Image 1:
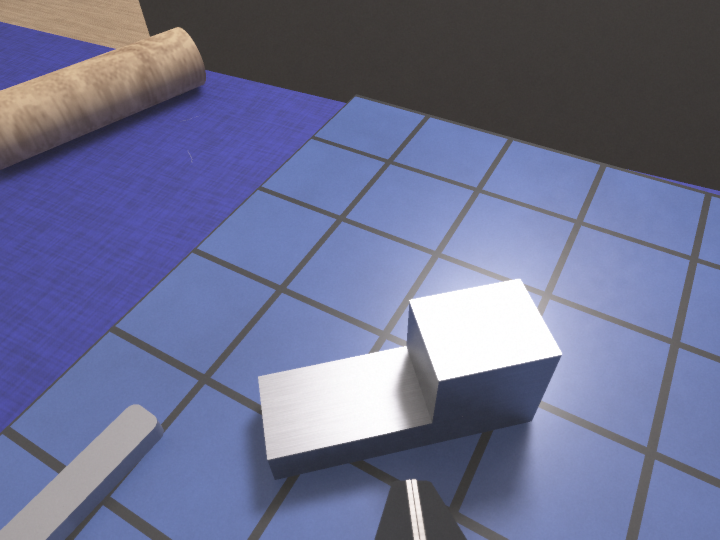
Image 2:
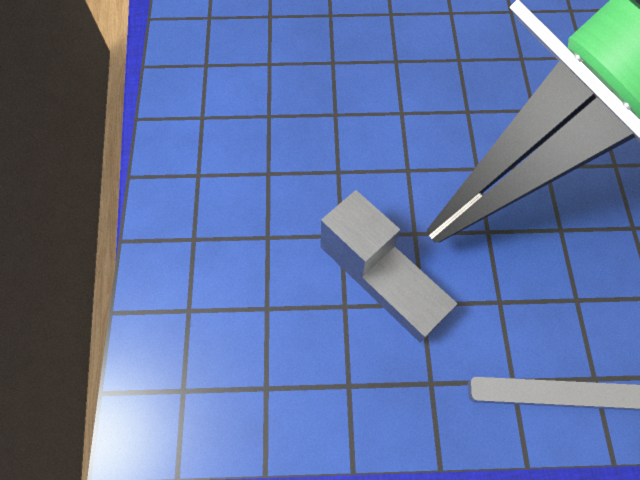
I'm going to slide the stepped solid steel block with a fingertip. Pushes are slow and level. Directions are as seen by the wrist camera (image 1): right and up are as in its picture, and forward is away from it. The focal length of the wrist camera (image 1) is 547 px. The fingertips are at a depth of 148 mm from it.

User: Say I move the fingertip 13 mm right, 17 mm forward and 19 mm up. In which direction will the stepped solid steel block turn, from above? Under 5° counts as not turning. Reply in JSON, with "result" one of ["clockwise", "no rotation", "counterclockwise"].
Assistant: {"result": "counterclockwise"}

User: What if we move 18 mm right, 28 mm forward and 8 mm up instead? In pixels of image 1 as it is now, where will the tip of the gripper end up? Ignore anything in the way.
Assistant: (458, 426)
